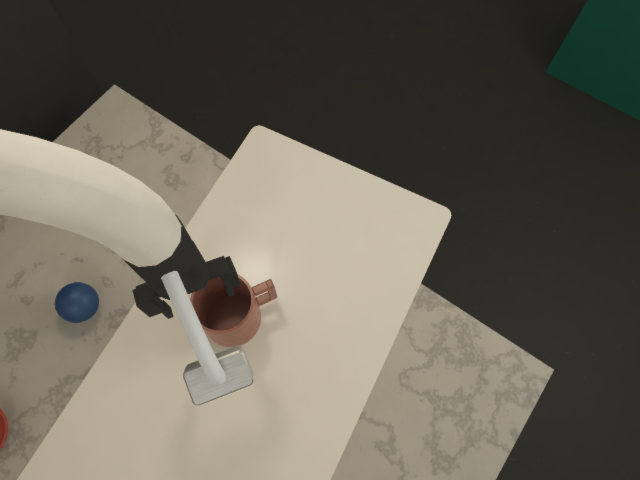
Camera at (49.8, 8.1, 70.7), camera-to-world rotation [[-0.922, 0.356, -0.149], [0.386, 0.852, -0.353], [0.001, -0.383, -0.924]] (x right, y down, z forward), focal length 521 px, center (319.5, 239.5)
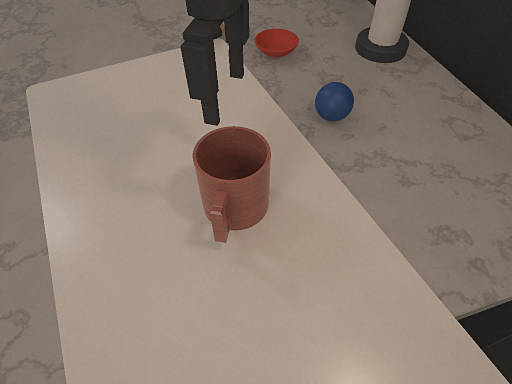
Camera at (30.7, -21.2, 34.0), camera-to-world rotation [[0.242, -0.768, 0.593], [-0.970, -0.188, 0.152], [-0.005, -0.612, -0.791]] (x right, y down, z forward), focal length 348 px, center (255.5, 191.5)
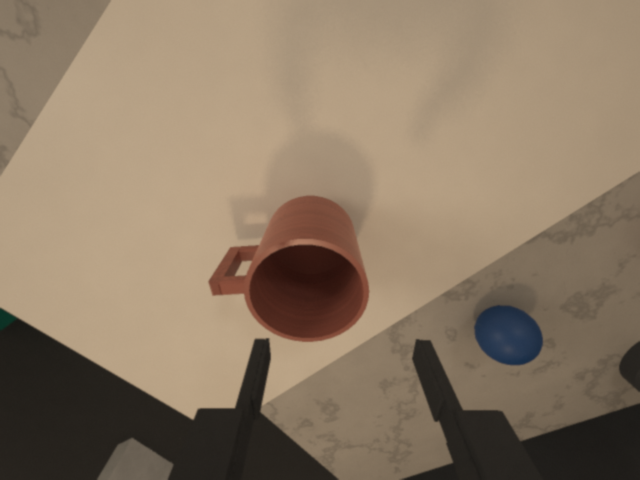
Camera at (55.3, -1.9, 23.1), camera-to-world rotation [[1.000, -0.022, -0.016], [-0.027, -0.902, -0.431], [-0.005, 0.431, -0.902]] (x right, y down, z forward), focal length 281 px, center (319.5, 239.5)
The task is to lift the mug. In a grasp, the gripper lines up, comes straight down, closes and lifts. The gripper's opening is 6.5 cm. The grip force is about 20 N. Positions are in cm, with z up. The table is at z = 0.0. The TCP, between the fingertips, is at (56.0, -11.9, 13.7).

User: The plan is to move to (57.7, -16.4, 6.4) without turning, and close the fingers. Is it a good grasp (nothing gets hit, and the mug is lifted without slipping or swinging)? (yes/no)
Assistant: no

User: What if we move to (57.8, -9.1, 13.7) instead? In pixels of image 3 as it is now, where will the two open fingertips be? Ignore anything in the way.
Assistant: (307, 296) and (466, 297)

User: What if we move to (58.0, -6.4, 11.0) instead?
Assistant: (311, 213) and (454, 214)

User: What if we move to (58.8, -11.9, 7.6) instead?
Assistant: (329, 274) and (430, 274)
